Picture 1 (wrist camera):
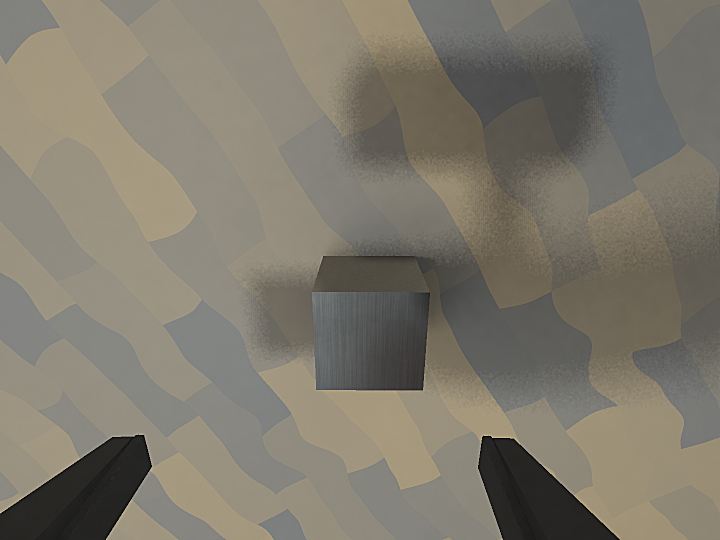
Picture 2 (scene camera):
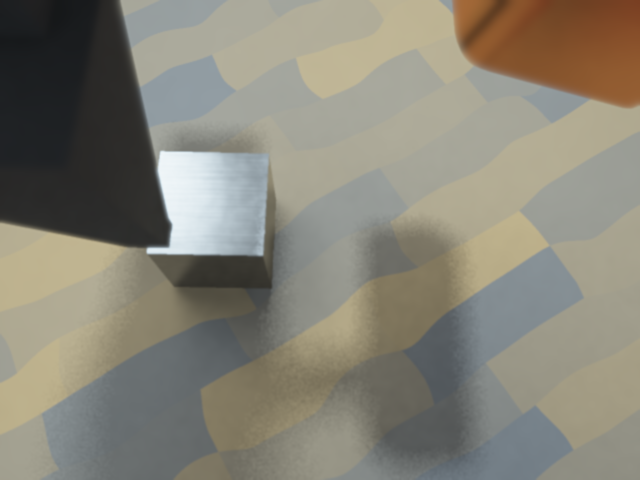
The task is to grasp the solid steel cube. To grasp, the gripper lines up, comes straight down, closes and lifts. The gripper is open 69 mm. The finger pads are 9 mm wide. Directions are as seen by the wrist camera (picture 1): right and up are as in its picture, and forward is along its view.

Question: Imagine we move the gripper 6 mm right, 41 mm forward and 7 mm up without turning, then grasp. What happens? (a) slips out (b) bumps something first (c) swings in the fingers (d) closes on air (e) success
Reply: e
